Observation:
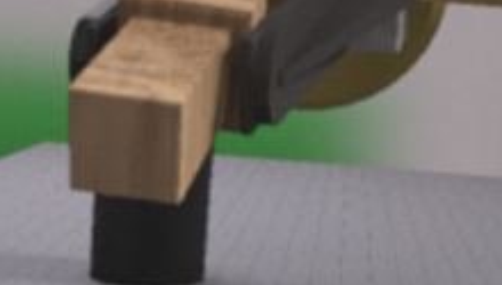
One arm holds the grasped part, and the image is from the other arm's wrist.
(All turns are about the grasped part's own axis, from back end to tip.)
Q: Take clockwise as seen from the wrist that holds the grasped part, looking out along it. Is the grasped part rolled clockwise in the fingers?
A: No
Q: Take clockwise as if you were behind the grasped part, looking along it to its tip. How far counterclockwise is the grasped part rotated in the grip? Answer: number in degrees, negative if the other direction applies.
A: 5
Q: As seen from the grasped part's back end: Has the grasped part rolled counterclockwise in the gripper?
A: Yes
